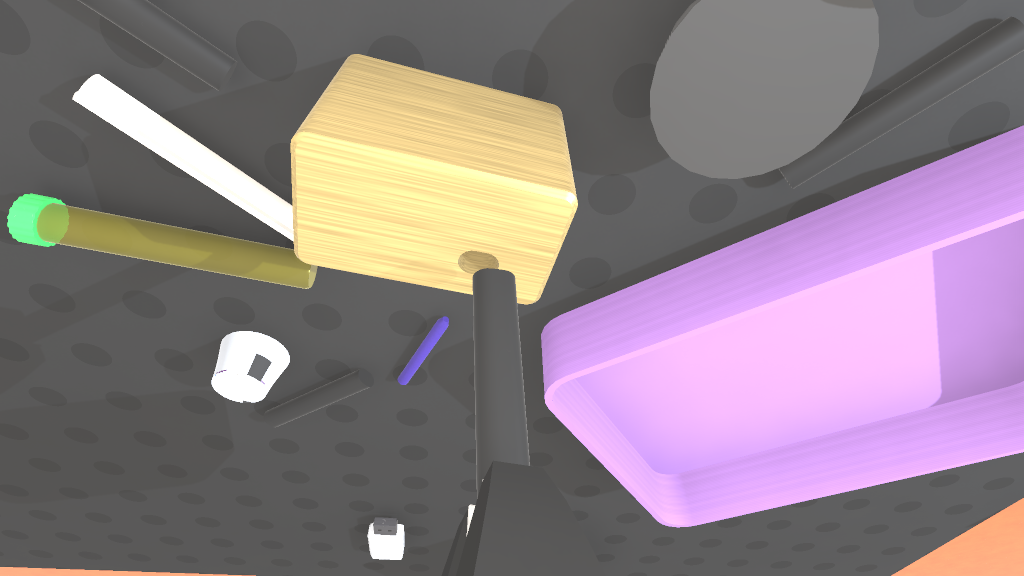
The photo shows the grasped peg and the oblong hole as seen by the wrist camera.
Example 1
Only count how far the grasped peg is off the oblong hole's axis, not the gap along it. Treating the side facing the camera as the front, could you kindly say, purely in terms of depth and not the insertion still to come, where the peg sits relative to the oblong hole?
In front of it

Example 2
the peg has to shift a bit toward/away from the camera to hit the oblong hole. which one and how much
away, 2.7 mm

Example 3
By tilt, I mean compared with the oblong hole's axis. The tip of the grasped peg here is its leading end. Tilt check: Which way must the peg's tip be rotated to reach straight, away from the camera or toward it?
The tip must be rotated 13° away from the camera.

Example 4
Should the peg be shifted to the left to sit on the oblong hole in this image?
Yes

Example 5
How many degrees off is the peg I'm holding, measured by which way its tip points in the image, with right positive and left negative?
-4°
